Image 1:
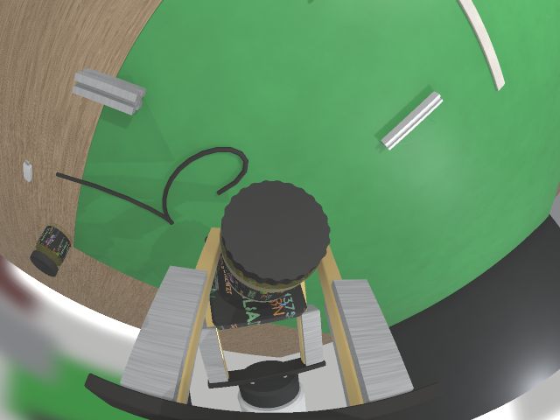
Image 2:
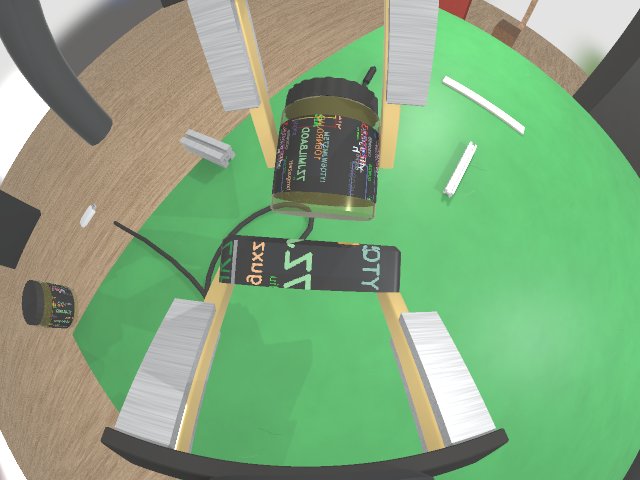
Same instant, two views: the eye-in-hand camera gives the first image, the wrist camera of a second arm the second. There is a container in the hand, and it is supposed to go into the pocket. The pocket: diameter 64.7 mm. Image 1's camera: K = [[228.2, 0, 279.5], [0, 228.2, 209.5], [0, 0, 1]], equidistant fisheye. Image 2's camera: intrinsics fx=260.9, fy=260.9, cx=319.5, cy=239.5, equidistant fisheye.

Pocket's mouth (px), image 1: (251, 272)
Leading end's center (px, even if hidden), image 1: (262, 265)
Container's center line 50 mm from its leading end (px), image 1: (271, 242)
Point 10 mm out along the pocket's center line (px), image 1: (251, 267)
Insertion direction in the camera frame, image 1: [-0.13, 0.64, 0.76]
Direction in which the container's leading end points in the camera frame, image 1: [-0.18, 0.50, 0.85]
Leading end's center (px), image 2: (322, 216)
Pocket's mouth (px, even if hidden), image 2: (306, 249)
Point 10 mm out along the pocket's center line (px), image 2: (307, 231)
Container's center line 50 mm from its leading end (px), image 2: (329, 133)
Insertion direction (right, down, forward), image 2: [-0.06, 0.99, -0.13]
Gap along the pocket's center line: 19 mm
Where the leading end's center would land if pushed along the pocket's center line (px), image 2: (320, 249)
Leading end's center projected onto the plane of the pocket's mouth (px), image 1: (260, 274)
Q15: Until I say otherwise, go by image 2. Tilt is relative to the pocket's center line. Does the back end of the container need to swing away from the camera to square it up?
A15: Yes
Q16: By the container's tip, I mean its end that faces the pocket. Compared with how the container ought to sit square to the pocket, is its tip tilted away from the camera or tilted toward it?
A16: Away from the camera
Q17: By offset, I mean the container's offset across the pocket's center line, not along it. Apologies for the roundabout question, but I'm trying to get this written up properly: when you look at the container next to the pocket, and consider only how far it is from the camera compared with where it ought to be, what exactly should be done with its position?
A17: Move it farther from the camera
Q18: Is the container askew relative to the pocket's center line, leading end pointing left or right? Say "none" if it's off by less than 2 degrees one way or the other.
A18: none
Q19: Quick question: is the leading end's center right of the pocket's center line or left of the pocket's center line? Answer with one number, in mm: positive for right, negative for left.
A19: 8
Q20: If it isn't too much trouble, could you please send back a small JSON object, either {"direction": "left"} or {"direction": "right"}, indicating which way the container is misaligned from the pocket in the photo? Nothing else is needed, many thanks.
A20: {"direction": "right"}
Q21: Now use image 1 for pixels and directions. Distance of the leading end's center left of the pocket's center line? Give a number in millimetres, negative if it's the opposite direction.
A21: -8
